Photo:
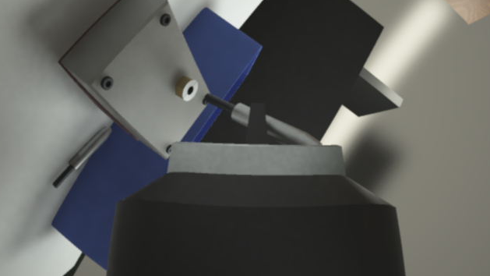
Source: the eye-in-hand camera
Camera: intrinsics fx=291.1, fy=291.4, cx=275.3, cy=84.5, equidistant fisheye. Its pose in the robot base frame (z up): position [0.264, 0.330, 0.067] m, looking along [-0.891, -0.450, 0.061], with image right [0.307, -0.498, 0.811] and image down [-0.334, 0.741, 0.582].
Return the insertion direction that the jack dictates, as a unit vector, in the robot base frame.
[-0.43, 0.00, -0.90]
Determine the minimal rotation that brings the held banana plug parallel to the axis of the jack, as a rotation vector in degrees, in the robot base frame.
[1, -6, 0]
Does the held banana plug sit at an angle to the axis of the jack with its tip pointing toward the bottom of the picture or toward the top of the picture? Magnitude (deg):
down, 1°
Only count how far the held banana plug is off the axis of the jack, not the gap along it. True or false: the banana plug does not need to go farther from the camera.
True
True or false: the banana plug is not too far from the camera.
False
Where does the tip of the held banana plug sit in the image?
(206, 96)
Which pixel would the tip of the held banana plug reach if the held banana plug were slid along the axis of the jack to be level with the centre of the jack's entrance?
(192, 89)
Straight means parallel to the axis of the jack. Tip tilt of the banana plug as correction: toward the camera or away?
As correction, the tip should be tilted 6° toward the camera.
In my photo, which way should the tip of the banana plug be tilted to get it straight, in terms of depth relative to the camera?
Toward the camera
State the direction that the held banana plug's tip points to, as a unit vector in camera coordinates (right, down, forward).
[-0.84, -0.33, 0.42]
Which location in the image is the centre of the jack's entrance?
(190, 90)
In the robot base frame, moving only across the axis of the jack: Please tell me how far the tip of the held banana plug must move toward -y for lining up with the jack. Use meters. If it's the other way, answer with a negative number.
-0.0014
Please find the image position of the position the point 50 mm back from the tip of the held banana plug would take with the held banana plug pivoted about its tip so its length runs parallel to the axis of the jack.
(306, 146)
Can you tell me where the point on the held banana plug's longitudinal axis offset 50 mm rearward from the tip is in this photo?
(304, 143)
